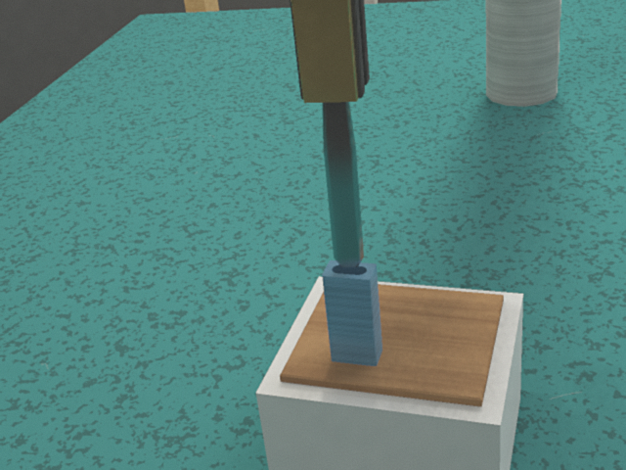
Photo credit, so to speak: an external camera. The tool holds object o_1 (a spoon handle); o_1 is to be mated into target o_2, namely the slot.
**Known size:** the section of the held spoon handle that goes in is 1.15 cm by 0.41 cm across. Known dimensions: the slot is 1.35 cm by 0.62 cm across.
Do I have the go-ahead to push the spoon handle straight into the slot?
No. Twist the spoon handle 9° clockwise, as seen from its tail end. Then slide it straight in.

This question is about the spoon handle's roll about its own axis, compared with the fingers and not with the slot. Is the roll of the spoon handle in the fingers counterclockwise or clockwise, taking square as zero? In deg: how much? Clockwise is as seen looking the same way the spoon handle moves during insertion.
counterclockwise, 2°
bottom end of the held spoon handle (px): [349, 265]
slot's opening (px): [349, 269]
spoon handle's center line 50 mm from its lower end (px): [339, 143]
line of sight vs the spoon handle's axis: 58°
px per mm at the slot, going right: 2.7
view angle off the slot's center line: 58°
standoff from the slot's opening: 2 mm
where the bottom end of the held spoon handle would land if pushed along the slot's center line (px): [349, 269]
